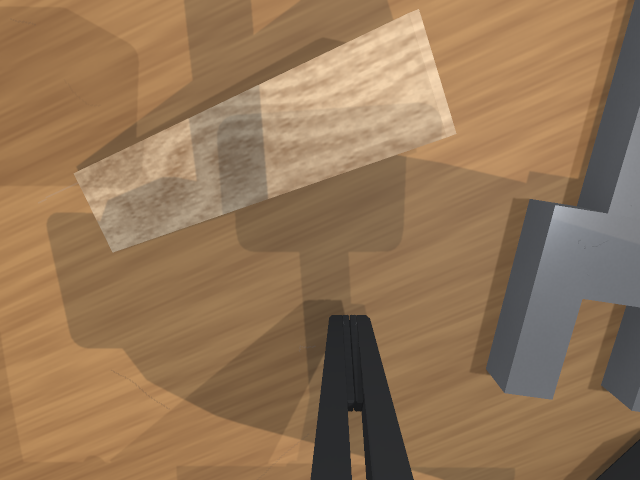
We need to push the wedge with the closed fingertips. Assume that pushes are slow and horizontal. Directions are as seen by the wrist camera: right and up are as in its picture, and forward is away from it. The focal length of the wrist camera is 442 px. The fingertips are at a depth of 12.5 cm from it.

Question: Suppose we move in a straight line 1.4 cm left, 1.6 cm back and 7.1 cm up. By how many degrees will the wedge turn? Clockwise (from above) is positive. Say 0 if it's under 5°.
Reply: -29

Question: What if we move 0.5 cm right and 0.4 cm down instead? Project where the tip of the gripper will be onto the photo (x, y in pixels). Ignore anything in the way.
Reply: (367, 335)
